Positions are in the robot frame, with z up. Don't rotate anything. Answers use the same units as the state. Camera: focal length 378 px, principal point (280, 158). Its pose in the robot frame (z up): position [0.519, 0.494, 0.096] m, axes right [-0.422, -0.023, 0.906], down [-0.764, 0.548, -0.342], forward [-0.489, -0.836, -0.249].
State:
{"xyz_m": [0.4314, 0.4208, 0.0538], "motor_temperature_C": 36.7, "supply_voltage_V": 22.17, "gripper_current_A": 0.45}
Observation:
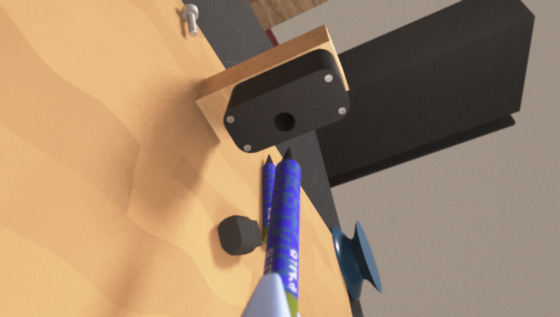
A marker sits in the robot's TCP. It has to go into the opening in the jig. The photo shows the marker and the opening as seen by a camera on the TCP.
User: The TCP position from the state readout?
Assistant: [0.4314, 0.4208, 0.0538]
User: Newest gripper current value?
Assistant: 0.45 A
